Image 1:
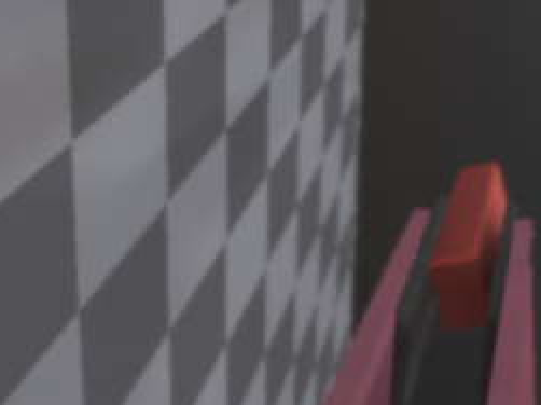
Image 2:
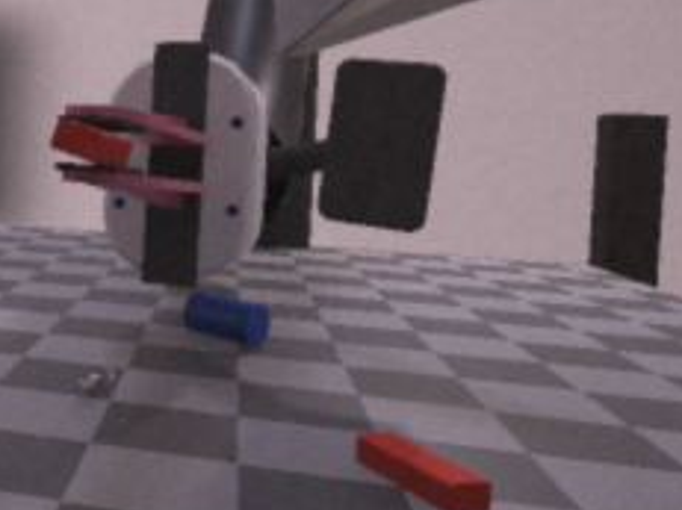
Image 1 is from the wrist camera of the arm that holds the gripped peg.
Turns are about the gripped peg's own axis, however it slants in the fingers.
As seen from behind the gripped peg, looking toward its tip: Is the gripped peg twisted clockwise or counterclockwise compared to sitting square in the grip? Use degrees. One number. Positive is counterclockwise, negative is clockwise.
17
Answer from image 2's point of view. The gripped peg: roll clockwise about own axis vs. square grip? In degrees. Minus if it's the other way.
17
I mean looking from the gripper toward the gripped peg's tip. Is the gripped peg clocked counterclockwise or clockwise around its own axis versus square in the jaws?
Counterclockwise
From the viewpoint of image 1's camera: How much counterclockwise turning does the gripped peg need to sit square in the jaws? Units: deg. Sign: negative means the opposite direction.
-17
